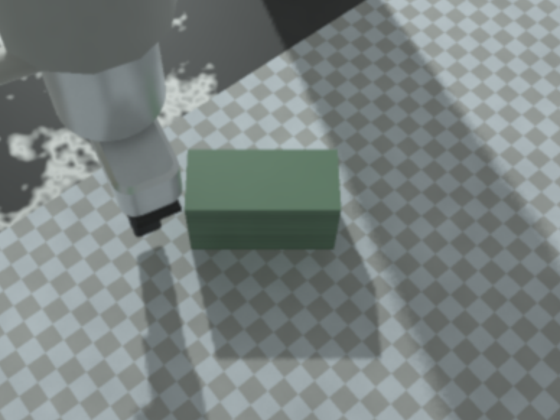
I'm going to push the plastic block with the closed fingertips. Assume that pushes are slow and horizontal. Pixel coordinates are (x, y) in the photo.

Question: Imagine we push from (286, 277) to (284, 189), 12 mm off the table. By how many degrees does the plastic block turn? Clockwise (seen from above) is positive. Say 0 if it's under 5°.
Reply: -48
